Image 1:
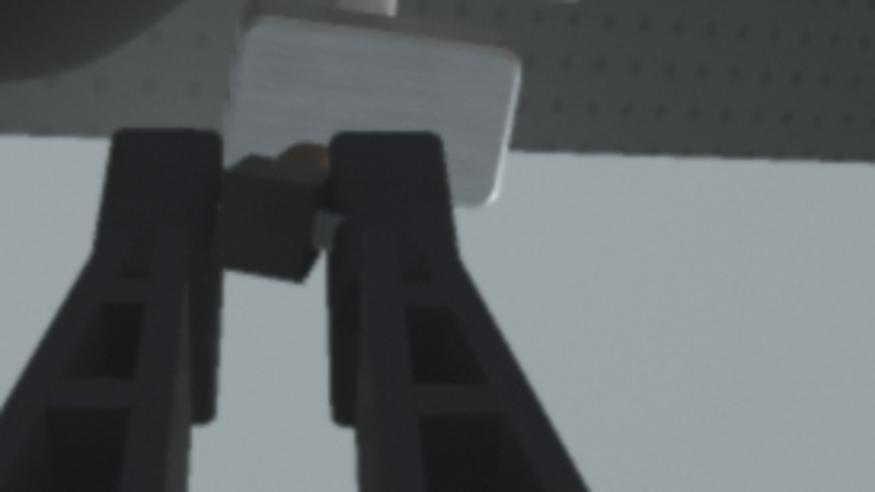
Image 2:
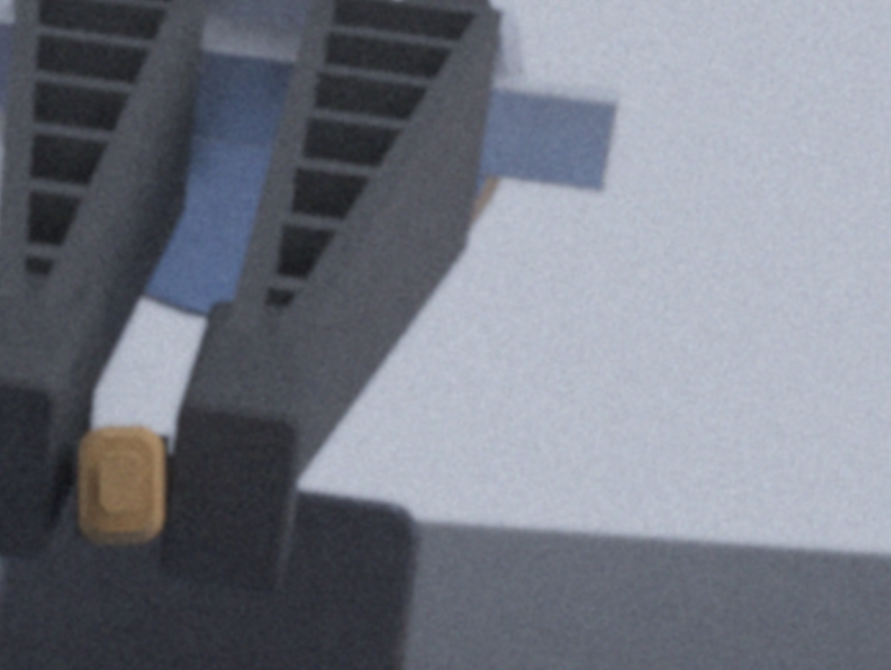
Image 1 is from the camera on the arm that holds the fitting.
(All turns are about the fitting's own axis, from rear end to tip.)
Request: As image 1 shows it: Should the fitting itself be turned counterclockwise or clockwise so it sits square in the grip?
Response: counterclockwise
